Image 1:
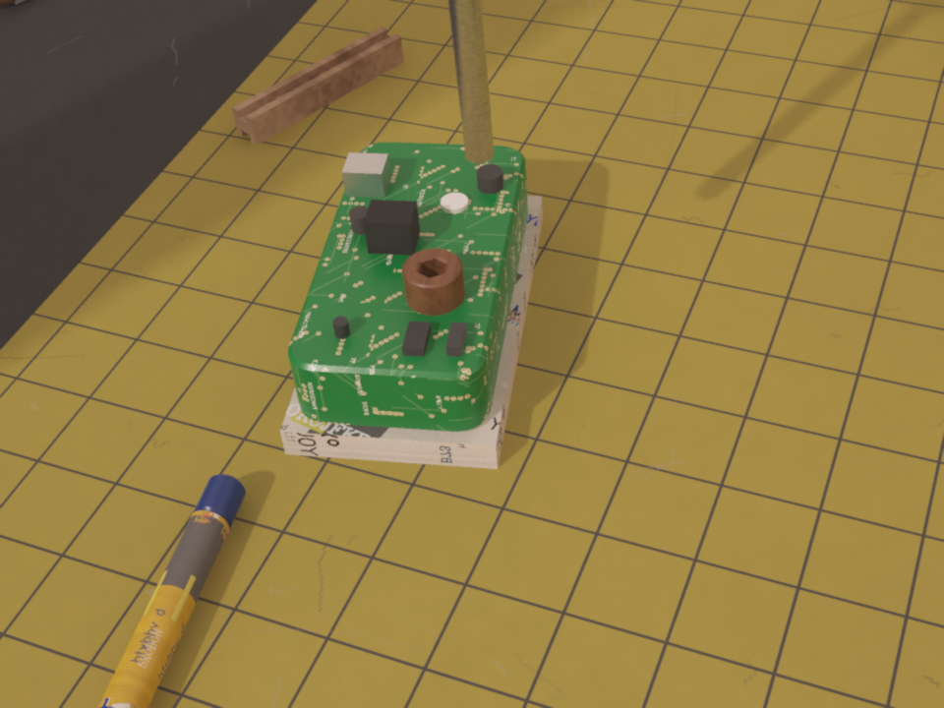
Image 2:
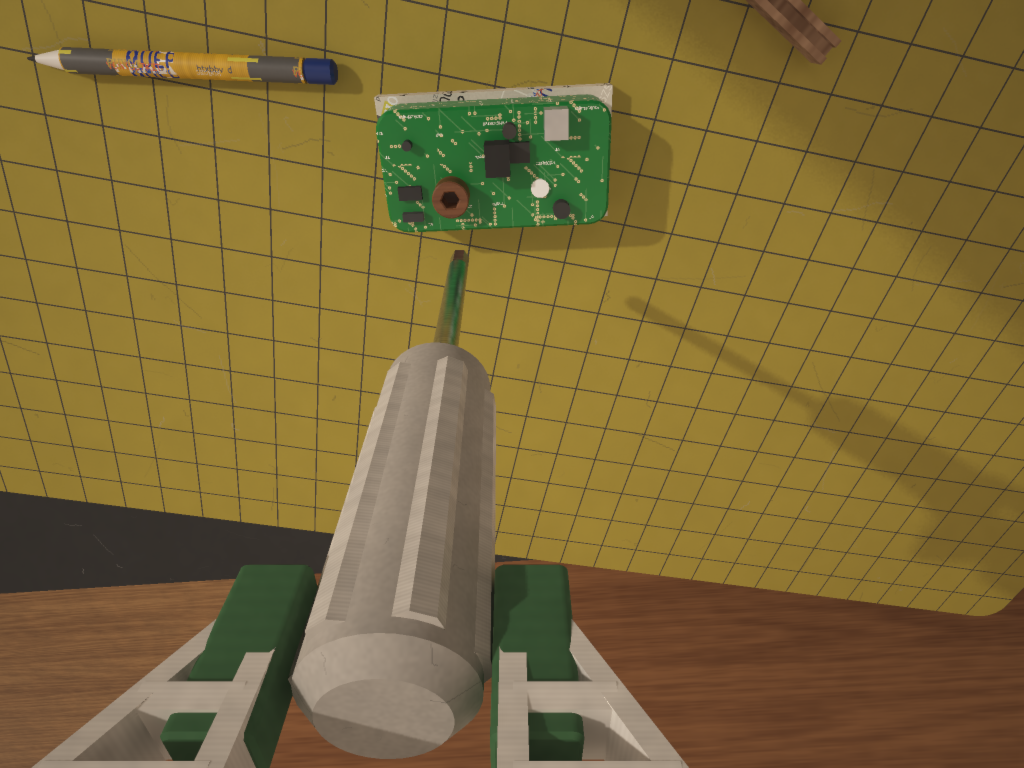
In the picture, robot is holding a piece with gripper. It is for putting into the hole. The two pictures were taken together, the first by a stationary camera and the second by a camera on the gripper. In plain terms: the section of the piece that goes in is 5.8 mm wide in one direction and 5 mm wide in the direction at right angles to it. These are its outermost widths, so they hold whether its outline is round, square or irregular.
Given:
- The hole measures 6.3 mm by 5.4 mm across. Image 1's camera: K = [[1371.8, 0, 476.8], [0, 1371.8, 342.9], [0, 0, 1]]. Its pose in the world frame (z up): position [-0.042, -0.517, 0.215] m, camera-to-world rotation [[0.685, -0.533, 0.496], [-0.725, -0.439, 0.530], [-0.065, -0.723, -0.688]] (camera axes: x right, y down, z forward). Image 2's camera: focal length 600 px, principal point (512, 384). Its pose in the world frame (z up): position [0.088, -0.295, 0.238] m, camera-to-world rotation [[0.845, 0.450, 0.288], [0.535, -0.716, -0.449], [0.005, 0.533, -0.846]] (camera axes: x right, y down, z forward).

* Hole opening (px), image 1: (432, 266)
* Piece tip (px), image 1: (480, 157)
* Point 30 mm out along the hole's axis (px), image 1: (418, 147)
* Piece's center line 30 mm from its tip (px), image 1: (466, 19)
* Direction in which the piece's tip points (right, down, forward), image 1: [0.08, 0.73, 0.67]
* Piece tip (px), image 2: (460, 257)
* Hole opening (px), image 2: (450, 200)
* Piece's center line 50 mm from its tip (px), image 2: (448, 326)
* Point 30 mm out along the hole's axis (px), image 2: (441, 228)
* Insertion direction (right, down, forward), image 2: [0.00, -0.53, 0.85]
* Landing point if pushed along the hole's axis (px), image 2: (465, 231)
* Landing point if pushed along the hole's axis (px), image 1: (487, 256)
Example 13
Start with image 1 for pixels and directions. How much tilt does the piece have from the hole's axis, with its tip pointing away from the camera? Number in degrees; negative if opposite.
-1
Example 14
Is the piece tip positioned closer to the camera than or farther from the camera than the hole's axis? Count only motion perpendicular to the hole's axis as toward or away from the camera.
Farther
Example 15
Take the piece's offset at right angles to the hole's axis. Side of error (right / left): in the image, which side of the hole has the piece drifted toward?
Right
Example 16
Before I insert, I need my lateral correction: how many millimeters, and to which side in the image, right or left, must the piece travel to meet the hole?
12 mm, left
